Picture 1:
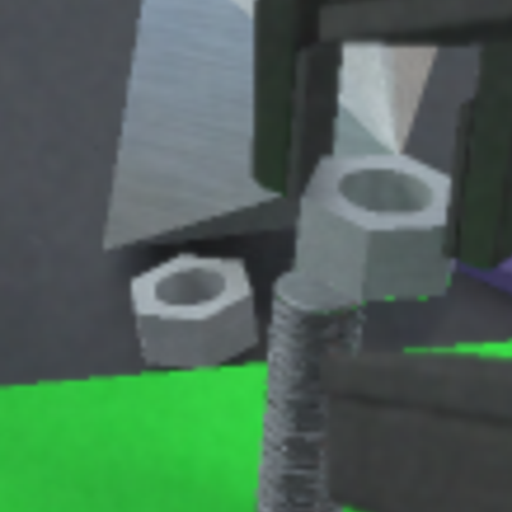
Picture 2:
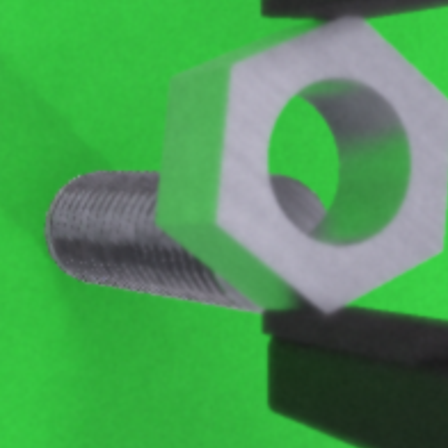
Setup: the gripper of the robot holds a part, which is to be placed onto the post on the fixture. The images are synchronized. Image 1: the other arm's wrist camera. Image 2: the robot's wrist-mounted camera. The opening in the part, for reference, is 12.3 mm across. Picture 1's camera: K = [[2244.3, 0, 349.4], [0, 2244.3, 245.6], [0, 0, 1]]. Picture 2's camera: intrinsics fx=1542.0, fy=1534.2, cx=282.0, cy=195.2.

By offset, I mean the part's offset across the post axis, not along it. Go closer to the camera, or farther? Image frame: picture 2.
Farther.
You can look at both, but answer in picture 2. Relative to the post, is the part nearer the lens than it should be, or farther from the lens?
Nearer
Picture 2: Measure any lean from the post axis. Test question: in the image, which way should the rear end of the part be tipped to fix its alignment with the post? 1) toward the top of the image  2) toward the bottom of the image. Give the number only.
2
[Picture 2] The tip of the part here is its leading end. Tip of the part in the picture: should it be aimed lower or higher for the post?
higher
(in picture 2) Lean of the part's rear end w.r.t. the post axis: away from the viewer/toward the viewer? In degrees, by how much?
away, 1°
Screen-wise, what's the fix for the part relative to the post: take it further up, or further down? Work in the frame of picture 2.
Take it further down on the screen.
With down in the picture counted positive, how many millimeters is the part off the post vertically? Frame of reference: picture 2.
-6.2 mm
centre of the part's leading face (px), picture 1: (376, 262)
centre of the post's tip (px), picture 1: (320, 287)
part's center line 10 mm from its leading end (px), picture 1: (386, 192)
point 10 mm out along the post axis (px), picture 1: (326, 217)
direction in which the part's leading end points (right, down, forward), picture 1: [-0.11, 0.87, 0.48]
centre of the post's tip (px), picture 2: (274, 243)
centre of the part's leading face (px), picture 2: (272, 166)
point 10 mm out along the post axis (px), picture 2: (337, 249)
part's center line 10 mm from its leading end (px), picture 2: (339, 161)
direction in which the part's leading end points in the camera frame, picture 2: [-0.50, 0.02, 0.87]
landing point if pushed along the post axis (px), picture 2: (243, 166)
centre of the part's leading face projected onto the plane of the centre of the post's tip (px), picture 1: (373, 295)
